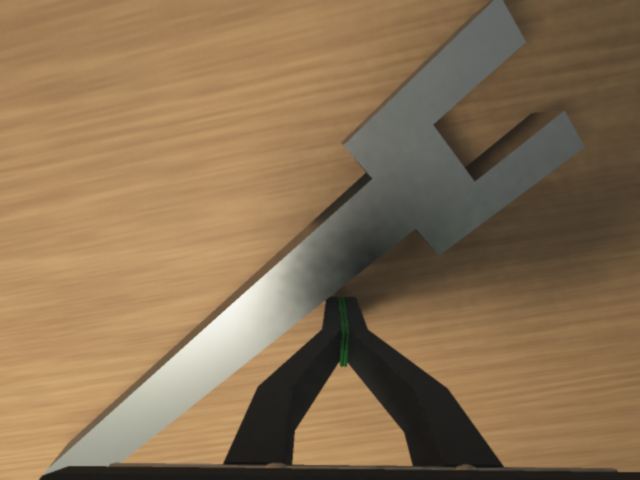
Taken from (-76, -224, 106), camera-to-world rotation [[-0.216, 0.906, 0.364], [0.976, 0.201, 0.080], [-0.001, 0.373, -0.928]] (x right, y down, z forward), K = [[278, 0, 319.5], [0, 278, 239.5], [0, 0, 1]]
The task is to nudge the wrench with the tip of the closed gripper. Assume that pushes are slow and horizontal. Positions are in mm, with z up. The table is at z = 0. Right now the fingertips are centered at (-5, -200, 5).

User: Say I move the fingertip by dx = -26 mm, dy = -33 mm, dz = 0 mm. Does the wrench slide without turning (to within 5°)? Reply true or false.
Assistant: false

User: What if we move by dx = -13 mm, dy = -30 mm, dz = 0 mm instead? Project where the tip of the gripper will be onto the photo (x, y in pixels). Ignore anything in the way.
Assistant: (276, 274)

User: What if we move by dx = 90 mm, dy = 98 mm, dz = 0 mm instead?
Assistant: (465, 468)

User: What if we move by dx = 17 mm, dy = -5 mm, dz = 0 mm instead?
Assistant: (320, 340)
